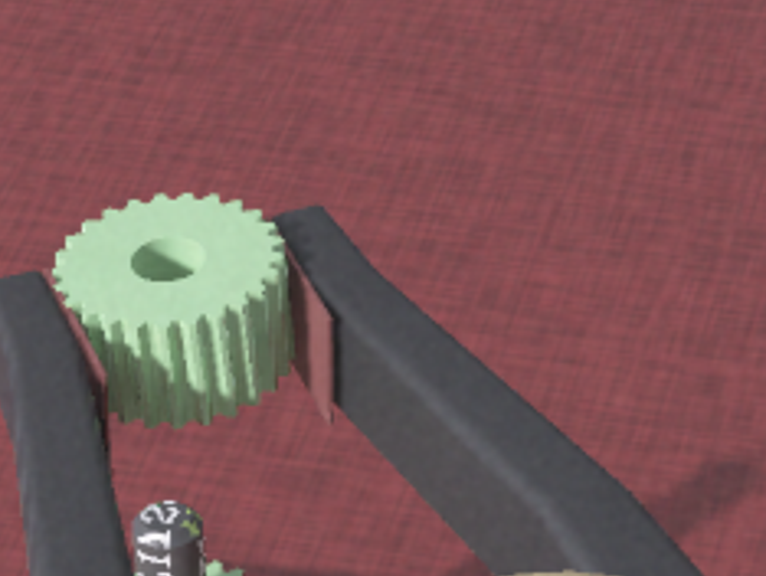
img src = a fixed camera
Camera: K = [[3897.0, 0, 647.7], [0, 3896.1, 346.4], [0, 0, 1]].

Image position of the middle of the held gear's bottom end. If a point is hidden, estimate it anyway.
[182, 358]
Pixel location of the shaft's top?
[166, 516]
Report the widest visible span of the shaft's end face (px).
49
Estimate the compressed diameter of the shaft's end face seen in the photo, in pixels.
32
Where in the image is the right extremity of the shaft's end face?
[191, 514]
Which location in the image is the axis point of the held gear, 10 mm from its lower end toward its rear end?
[175, 306]
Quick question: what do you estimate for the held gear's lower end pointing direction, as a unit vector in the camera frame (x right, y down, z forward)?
[0.04, 0.79, 0.61]
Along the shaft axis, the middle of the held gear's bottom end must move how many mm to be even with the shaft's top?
29 mm
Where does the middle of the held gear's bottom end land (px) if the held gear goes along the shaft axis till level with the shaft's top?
[194, 504]
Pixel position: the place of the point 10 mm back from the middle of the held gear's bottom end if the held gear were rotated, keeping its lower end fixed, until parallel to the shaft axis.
[178, 306]
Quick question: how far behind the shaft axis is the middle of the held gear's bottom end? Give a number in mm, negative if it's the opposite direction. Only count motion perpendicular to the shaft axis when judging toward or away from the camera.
+2
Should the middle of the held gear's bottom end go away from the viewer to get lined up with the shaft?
no
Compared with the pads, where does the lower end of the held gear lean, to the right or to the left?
right
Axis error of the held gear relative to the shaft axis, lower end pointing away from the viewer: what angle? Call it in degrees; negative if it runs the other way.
-1.3
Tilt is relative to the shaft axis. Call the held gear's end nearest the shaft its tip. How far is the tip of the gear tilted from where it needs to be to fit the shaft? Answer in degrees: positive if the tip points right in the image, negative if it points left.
+2.9°
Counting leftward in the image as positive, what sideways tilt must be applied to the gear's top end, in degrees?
-2.9°
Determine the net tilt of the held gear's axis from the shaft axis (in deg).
3.2
